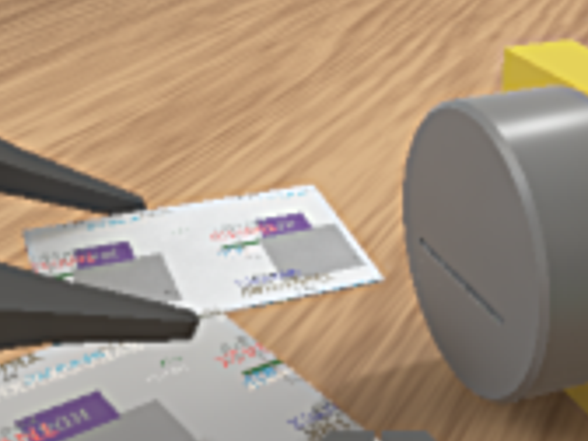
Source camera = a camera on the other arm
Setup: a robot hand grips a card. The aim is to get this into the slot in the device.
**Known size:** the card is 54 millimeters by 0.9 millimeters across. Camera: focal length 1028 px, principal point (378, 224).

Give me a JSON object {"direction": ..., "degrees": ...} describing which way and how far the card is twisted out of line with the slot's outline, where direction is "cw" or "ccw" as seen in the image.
{"direction": "cw", "degrees": 6}

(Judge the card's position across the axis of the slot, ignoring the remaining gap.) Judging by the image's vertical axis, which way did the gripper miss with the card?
Up

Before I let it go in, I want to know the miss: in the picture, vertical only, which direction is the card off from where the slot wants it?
Up

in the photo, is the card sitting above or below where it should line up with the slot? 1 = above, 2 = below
1
